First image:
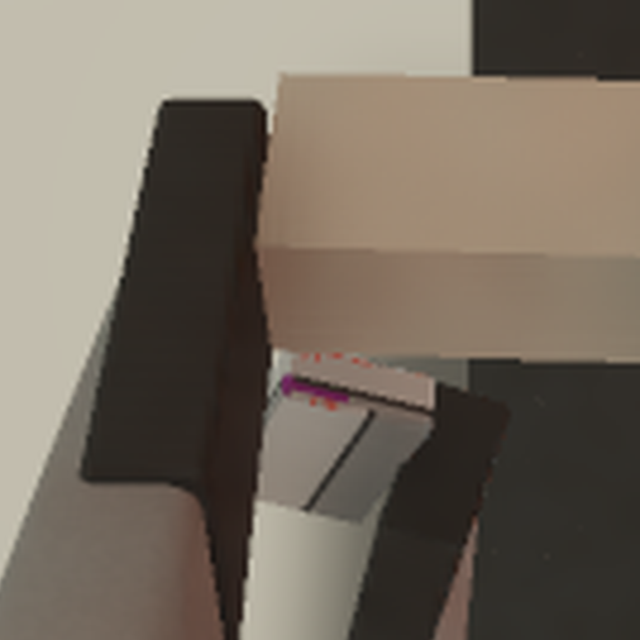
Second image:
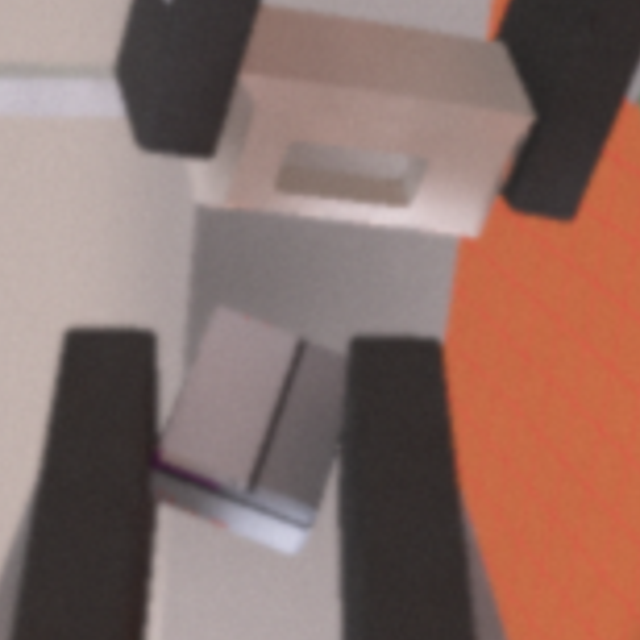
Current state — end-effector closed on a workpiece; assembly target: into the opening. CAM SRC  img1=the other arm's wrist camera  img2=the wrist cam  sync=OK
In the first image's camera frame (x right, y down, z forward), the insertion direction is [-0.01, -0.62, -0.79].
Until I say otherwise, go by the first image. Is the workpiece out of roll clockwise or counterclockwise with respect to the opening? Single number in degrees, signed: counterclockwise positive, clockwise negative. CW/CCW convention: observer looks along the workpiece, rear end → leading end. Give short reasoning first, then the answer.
Across its leading end, its midline runs from (291, 365) to (429, 400)
Matched to the opening, that would run from (291, 365) to (429, 401)
So it's rolled about 1° clockwise
So: -1
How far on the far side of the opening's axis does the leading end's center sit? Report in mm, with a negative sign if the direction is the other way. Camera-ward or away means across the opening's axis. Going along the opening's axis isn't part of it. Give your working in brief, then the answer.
The first image: leading end at (361, 383), opening at (462, 279)
The second image: leading end at (282, 352), opening at (351, 175)
Let g be the gap along the axis, d the offset away from the first image's camera, and s the offset to the right in the first image
s ≈ -9.6 mm
In the first image it looks 9.7 mm out along the axis: 0.61 g - 0.79 d - 0.04 s = 9.7
In the second image it looks 14.6 mm out along the axis: 0.67 g + 0.59 d + 0.45 s = 14.6
Solving: g = 23.0 mm, d = 6.0 mm
So: 6.0
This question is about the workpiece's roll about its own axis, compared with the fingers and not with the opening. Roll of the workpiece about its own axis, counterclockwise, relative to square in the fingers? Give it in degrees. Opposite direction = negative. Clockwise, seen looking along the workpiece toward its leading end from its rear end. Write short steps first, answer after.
Across its leading end, its midline runs from (291, 365) to (429, 400)
Square in the fingers, that would run from (296, 350) to (426, 416)
So it's rolled about 15° clockwise
So: -15
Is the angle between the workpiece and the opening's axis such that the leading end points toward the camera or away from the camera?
Toward
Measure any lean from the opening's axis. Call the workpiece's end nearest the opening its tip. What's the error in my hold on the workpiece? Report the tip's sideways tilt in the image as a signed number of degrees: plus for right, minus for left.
23°
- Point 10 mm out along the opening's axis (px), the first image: (464, 348)
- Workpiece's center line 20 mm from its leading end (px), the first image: (297, 479)
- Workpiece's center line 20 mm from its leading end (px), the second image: (229, 497)
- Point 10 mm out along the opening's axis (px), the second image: (370, 238)
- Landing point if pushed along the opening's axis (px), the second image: (248, 197)
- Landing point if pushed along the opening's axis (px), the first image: (345, 232)
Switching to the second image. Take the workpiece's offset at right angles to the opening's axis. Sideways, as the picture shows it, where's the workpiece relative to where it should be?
Too far left
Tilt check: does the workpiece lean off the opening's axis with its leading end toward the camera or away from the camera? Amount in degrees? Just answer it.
Away, 11°
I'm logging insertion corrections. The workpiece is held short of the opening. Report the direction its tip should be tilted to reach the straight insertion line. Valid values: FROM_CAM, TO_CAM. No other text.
TO_CAM
